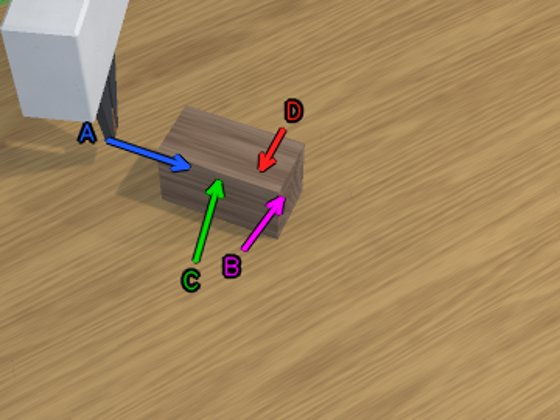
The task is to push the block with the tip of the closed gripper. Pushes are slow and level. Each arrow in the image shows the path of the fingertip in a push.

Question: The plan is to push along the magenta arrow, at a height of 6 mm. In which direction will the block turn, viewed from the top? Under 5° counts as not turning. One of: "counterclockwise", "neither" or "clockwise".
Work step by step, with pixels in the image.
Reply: The push goes from [244, 248] to [281, 199].
In the image, it goes mostly up.
The center of mass is at [231, 172]. Projected to the push's height, it's at [232, 189].
The push's line passes right of the center of mass.
Pushing up, right of the center of mass, turns it counterclockwise.
Answer: counterclockwise
